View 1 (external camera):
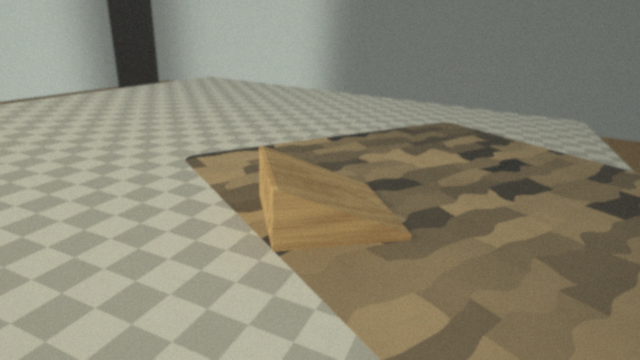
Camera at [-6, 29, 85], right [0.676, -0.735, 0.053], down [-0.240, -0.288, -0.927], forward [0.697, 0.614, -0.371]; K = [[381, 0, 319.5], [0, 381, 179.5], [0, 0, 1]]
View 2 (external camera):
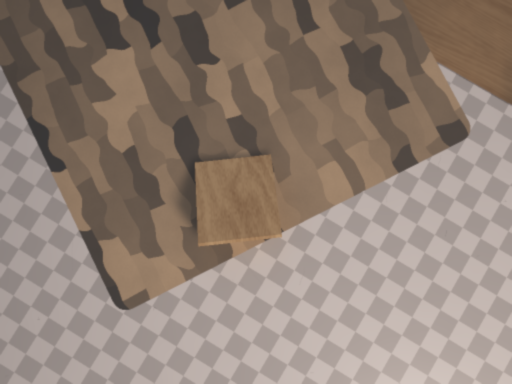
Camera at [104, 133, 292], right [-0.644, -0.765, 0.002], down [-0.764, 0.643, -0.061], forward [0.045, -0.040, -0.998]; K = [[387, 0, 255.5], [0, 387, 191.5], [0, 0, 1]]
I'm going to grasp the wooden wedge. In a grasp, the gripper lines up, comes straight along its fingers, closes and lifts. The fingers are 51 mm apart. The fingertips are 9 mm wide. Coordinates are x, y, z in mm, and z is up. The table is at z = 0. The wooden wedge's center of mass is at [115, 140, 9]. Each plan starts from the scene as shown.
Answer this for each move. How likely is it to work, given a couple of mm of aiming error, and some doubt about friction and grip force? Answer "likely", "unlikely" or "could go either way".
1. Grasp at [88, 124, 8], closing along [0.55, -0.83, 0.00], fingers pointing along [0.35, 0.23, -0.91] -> unlikely
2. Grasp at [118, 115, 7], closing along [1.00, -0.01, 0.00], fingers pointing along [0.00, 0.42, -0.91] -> unlikely
